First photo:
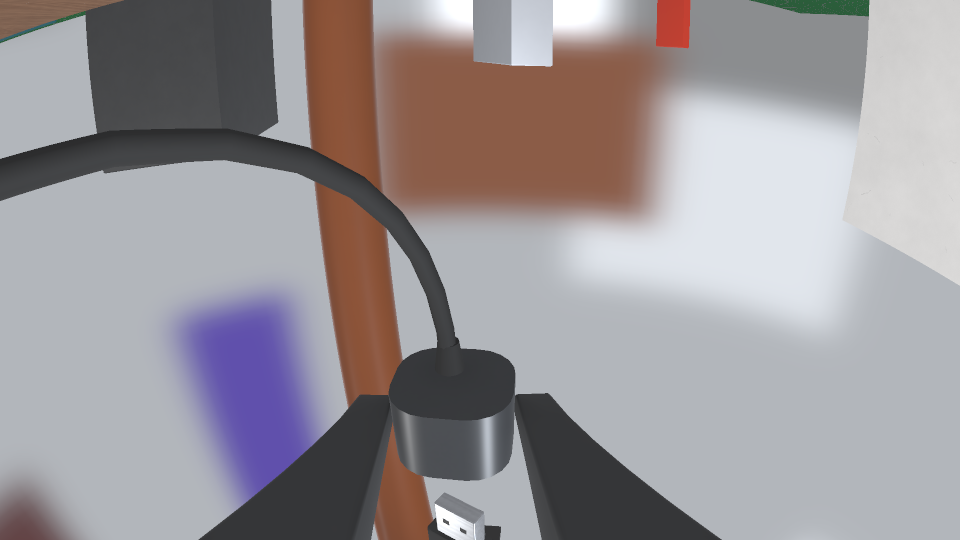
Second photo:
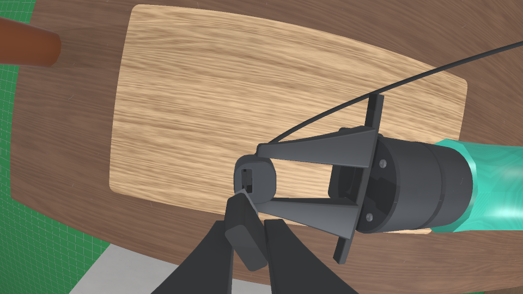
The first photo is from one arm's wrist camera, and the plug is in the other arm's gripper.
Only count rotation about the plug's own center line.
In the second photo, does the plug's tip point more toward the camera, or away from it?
away
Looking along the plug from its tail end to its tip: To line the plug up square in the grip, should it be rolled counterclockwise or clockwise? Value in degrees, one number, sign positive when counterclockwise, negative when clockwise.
-27
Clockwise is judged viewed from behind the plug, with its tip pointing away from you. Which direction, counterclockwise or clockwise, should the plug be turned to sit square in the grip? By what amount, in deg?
27° clockwise
